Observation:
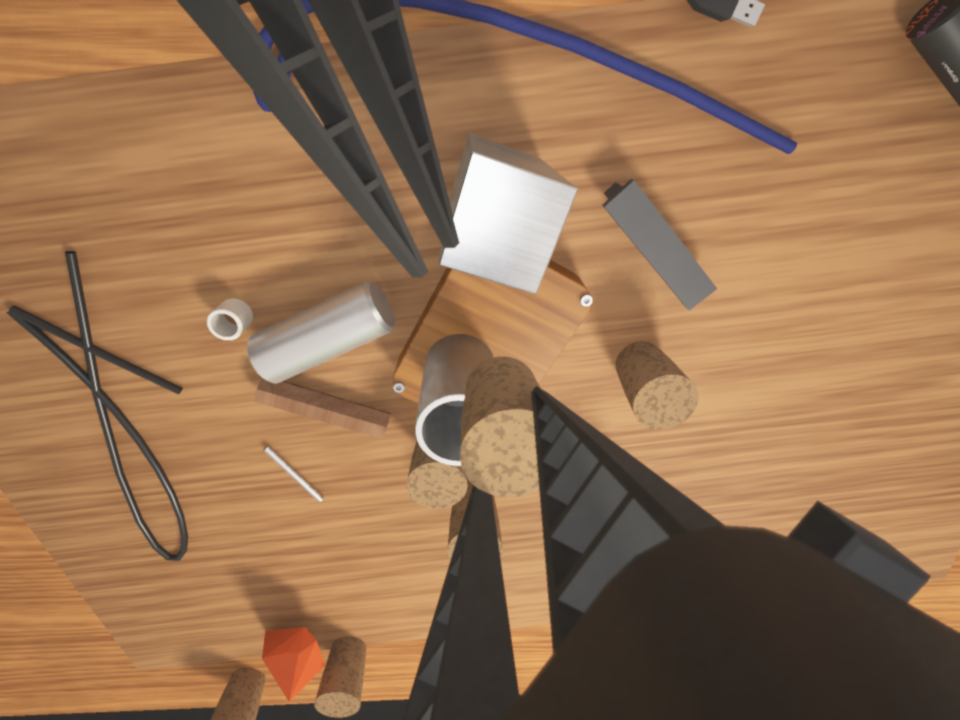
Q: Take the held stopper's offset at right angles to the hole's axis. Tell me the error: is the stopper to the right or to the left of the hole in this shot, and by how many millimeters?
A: To the right, 18.5 millimeters
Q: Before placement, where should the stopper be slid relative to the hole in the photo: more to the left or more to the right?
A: It should be slid more to the left.
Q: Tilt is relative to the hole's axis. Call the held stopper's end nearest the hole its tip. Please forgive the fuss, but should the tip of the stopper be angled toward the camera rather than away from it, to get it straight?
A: Yes
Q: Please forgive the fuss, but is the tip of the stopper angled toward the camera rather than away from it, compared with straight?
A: No
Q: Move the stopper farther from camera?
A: Yes
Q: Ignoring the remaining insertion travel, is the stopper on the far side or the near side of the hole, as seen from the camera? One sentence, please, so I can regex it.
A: It is on the near side.
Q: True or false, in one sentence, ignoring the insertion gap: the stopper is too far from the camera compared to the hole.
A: False, it is not too far from the camera.
